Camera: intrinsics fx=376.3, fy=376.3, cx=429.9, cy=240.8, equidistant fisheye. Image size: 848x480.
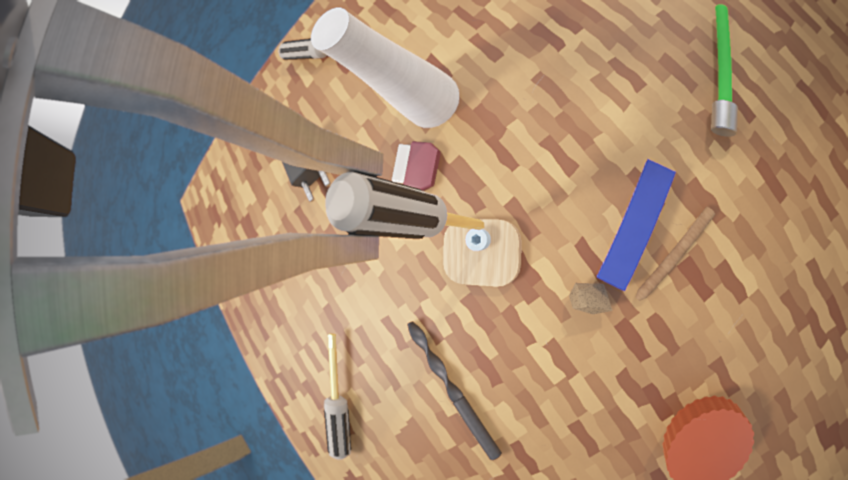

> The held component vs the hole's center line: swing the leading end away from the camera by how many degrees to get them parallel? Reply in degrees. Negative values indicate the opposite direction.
4

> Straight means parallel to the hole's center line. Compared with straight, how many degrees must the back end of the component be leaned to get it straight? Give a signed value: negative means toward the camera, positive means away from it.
-4°

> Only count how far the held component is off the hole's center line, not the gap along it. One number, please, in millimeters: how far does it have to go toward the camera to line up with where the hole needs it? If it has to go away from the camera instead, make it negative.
-5.7 mm

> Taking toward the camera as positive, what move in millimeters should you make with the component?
-5.7 mm

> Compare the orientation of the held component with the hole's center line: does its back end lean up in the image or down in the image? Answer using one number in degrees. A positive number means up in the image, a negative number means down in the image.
1

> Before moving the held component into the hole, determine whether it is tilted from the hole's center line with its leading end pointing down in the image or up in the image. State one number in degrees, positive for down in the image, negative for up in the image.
1
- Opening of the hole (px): (476, 239)
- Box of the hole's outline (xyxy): [471, 234, 480, 245]
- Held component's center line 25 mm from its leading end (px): (459, 221)
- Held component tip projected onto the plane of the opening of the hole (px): (486, 226)
